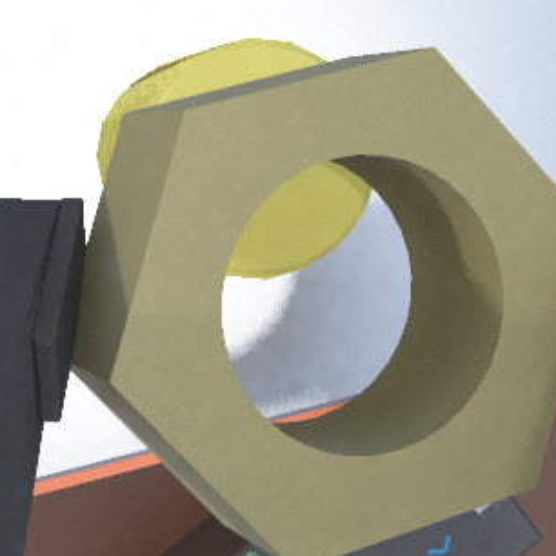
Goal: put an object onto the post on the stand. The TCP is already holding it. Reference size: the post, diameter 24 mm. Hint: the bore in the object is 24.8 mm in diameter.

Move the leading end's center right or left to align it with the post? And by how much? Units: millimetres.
left, 0.8 mm
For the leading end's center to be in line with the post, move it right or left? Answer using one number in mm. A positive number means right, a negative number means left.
-0.8
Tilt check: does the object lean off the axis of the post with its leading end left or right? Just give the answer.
left
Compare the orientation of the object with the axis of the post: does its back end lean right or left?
right
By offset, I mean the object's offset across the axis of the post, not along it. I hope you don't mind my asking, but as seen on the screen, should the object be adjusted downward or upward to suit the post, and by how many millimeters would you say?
Upward, 11.8 mm
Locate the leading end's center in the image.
[286, 287]
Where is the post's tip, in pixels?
[261, 158]
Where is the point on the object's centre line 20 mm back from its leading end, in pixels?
[364, 305]
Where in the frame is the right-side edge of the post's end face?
[371, 157]
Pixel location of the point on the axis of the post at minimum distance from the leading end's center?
[278, 159]
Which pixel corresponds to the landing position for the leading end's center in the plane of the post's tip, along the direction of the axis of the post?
[269, 279]
